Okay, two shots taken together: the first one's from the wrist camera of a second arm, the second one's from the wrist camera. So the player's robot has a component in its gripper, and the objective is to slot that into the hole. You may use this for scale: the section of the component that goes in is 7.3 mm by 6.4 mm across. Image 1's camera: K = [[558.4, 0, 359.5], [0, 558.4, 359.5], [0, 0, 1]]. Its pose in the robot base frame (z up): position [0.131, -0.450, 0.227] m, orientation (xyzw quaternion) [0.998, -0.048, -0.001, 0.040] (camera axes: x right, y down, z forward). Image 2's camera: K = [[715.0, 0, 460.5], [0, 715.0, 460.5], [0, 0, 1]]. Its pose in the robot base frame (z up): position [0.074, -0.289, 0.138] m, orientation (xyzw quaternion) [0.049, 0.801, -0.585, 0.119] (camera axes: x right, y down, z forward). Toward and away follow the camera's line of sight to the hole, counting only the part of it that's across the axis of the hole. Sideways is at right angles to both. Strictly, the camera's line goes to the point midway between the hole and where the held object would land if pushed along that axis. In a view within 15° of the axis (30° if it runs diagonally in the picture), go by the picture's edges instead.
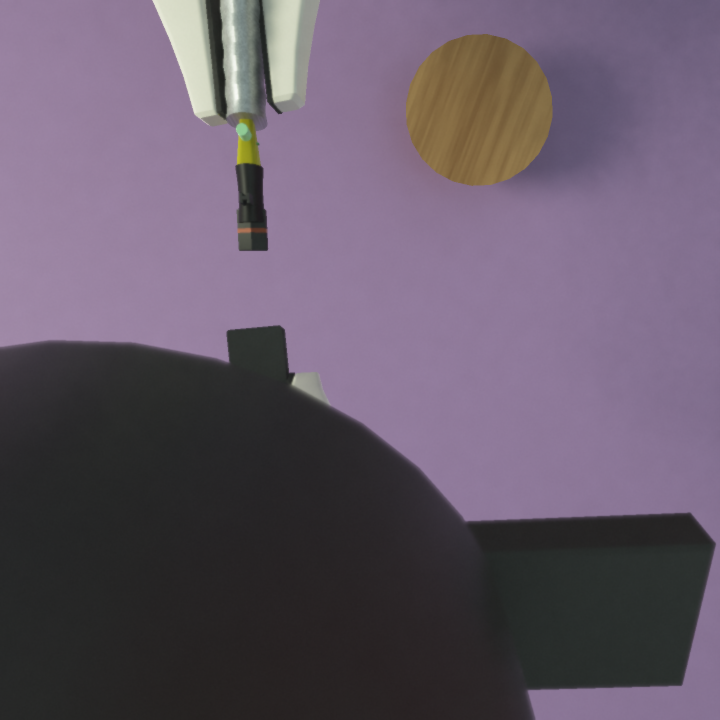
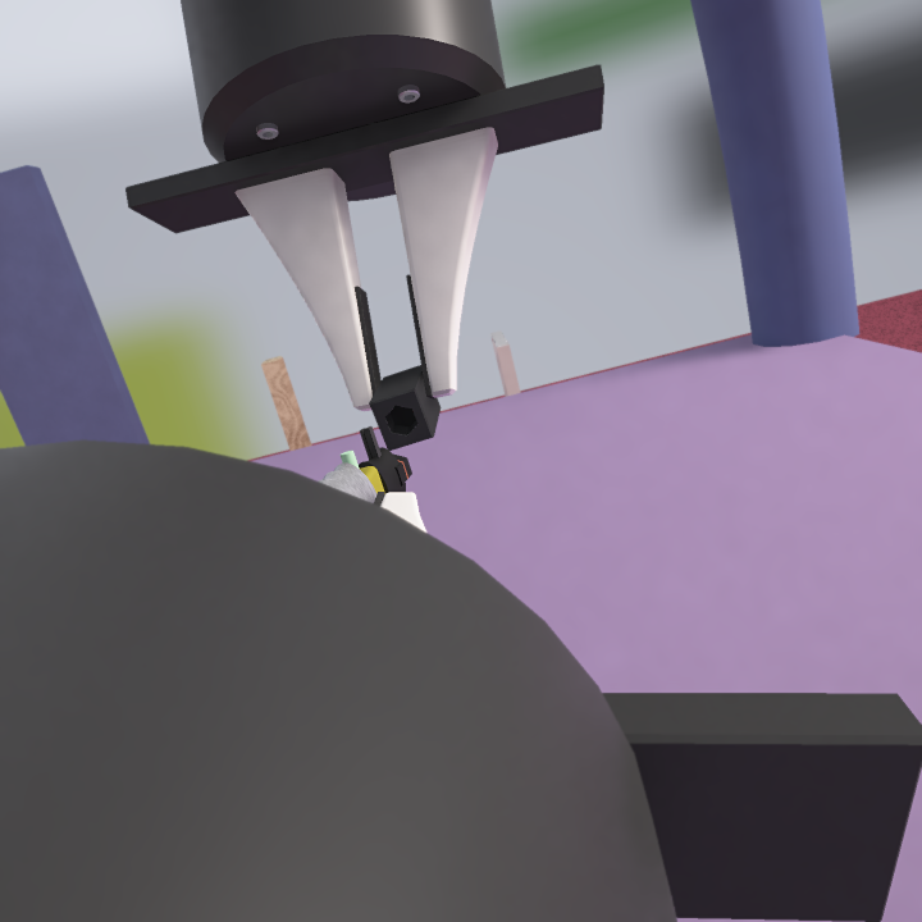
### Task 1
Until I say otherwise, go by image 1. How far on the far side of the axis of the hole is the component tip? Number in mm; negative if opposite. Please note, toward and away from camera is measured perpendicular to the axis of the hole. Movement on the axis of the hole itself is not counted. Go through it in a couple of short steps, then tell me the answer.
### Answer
Image 1: leading end at (253, 250), hole at (256, 328)
Image 2: leading end at (396, 468), hole at (401, 420)
Let g be the gap along the axis, d the offset away from image 1's camera, and s the offset to the right in image 1
s ≈ 1.0 mm
In image 1 it looks 18.0 mm out along the axis: 1.0 g - 0.06 d = 18.0
In image 2 it looks 2.7 mm across the axis (right is positive): 0.72 d - 0.69 s = 2.7
Solving: g = 18.3 mm, d = 4.7 mm
So: 4.7
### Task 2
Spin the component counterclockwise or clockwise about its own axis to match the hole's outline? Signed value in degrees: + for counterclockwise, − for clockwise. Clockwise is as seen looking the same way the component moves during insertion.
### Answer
1
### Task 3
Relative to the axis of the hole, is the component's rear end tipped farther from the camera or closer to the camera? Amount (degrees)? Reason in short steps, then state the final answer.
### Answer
Leading end at (253, 250)
50 mm back along its center line: (241, 15)
If it were straight, that would be at (232, 34)
The difference has a component of 21.7 px closer to the camera
At about 2.65 px/mm, that's 21.7 / 2.65 = 8.2 mm
Its rear end leans asin(8.2 / 50) = 9° that way, so its leading end points farther from the camera
So: 9 deg closer
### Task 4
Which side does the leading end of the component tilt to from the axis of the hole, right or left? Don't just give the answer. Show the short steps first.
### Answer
Leading end at (253, 250)
50 mm back along its center line: (241, 15)
If it were straight, that would be at (232, 34)
The difference has a component of 11.1 px right
At about 4.56 px/mm, that's 11.1 / 4.56 = 2.4 mm
Its rear end leans asin(2.4 / 50) = 3° that way, so its leading end points left
So: left
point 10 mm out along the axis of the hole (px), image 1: (252, 284)
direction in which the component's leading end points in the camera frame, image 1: [0.02, 0.99, 0.17]
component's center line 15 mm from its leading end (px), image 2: (377, 488)
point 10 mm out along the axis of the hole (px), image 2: (395, 435)
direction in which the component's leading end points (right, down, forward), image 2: [0.16, -0.24, 0.96]
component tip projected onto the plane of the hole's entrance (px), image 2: (406, 439)
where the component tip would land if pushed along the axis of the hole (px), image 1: (261, 329)
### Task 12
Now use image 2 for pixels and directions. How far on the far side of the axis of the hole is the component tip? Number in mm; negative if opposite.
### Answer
4.1
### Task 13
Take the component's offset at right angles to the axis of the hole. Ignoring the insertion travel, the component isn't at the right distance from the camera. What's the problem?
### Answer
It's too far from the camera.
